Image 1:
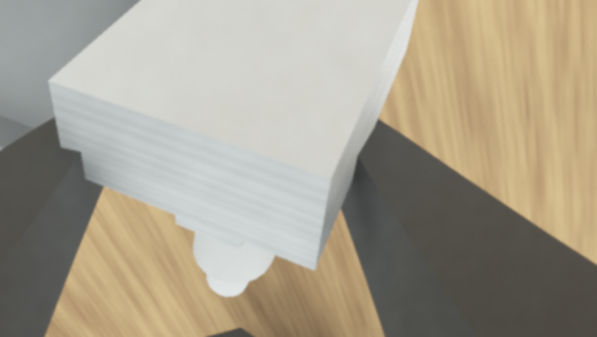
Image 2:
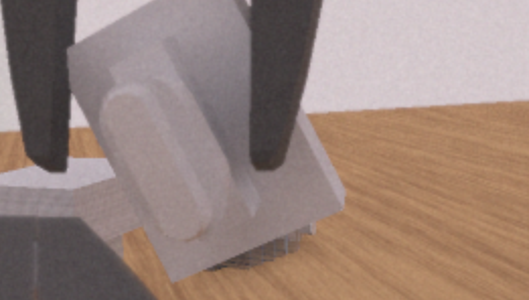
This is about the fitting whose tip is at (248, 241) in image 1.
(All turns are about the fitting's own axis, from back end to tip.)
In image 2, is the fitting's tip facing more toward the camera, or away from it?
Toward

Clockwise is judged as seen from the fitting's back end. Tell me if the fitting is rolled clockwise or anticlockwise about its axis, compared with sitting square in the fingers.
Clockwise

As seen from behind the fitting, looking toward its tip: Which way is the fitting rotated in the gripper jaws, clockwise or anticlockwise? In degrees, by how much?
25° clockwise
